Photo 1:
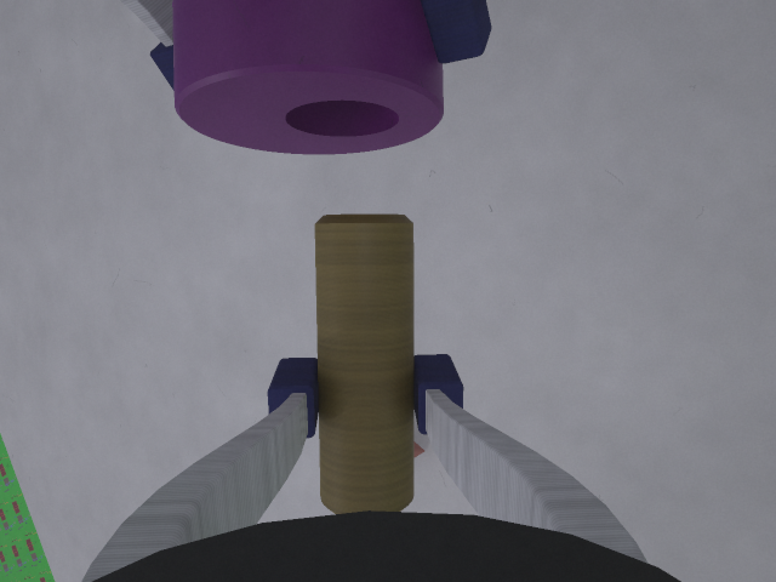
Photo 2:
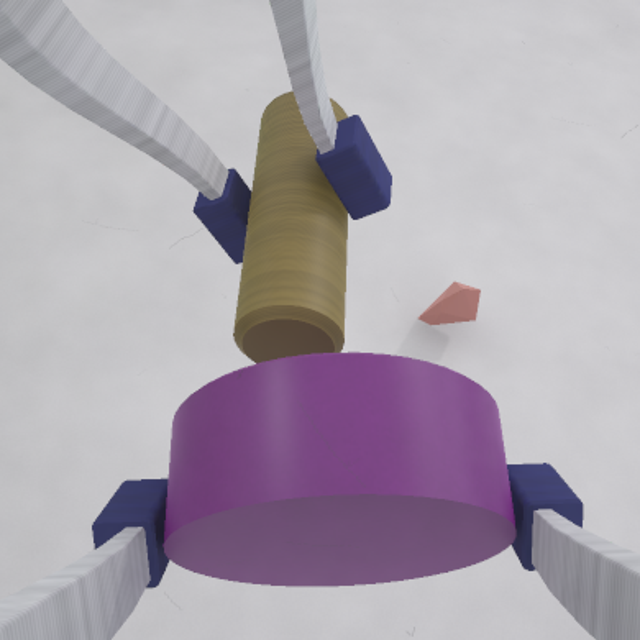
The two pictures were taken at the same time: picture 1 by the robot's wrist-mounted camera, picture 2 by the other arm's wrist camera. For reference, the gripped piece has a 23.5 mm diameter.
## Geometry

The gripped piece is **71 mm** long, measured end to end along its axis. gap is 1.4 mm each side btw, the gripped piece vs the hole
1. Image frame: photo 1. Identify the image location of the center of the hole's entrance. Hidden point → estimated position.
(342, 120)

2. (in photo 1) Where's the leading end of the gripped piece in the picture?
(364, 215)

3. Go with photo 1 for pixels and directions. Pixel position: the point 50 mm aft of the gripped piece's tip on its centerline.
(366, 418)

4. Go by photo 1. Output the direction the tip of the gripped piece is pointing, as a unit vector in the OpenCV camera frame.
[-0.01, -0.99, -0.11]

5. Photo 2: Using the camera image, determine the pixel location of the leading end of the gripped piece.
(288, 347)

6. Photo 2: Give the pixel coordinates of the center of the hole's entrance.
(302, 434)

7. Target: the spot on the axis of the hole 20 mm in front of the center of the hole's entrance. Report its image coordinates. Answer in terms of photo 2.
(301, 344)

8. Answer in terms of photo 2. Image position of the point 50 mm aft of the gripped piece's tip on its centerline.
(301, 181)

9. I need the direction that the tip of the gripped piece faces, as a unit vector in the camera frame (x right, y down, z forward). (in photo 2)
[-0.01, 0.85, -0.53]

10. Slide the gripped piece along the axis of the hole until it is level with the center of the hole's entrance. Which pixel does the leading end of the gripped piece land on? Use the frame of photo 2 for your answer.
(289, 443)

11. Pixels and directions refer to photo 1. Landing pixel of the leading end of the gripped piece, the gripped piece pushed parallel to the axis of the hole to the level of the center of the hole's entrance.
(362, 123)

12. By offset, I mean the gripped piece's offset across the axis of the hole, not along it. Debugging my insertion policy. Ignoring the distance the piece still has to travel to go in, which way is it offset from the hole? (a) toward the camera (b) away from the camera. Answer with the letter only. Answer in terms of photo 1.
b

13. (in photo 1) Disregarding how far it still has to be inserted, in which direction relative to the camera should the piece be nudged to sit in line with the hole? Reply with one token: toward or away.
toward

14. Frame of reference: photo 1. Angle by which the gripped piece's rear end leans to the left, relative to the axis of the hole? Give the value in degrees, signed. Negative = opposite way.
0

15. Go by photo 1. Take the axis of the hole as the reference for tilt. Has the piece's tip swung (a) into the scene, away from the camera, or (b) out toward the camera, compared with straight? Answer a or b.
b

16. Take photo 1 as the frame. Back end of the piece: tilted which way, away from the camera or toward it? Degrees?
Away from the camera, 7°

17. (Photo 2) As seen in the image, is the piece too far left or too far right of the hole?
Too far left

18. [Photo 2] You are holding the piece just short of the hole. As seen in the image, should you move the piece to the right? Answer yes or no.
Yes
